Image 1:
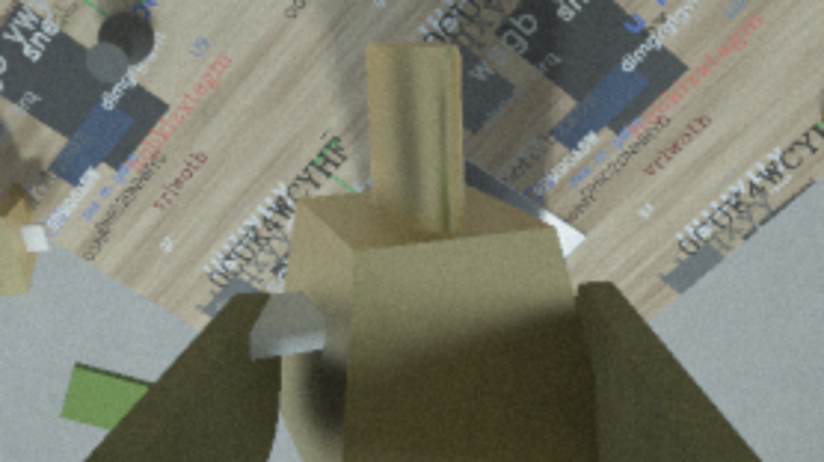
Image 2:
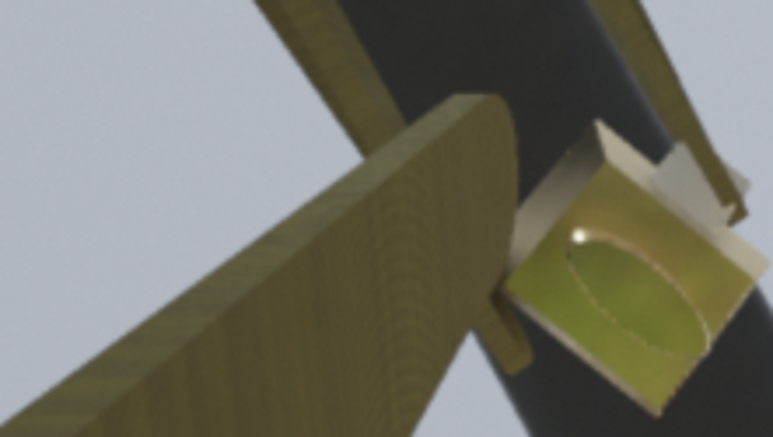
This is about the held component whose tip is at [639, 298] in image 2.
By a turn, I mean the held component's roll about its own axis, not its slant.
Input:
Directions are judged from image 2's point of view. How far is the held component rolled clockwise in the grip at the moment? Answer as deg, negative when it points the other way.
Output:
-19.5

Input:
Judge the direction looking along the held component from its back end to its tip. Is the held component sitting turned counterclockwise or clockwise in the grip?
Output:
clockwise
